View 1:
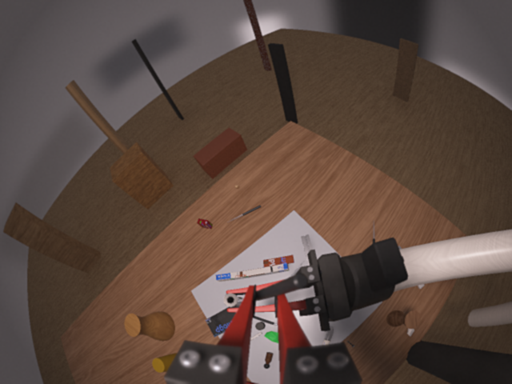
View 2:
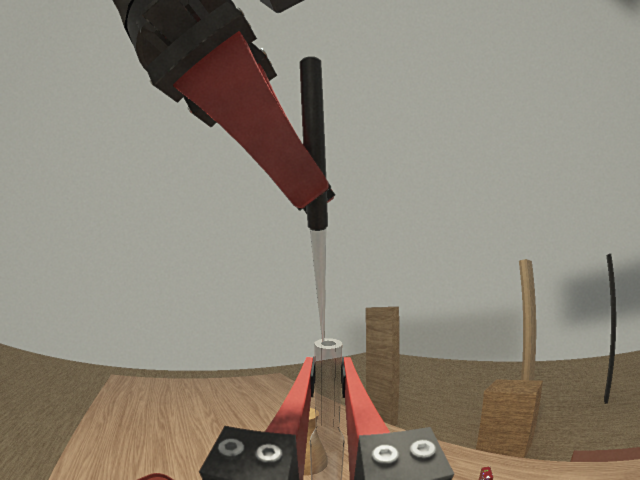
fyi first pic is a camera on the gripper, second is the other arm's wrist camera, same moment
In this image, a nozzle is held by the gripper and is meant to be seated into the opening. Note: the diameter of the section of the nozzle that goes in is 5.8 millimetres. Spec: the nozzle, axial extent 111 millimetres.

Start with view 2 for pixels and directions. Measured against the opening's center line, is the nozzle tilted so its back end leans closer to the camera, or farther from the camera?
Closer
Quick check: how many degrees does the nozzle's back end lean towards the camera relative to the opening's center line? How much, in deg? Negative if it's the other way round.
21
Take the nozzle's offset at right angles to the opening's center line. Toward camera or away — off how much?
8 mm toward the camera.
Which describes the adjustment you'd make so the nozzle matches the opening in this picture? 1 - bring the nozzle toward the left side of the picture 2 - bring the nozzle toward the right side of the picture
2
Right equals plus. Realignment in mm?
2 mm
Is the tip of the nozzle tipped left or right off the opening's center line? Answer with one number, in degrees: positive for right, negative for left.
2
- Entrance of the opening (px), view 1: (230, 299)
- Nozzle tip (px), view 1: (238, 301)
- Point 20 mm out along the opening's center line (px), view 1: (226, 297)
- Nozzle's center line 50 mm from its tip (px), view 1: (256, 296)
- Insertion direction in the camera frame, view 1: [0.03, 0.57, 0.82]
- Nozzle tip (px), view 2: (323, 341)
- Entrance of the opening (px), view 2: (328, 343)
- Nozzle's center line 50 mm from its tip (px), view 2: (318, 234)
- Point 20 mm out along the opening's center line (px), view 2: (328, 303)
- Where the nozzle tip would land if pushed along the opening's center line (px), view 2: (323, 349)
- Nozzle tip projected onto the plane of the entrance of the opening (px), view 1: (238, 301)
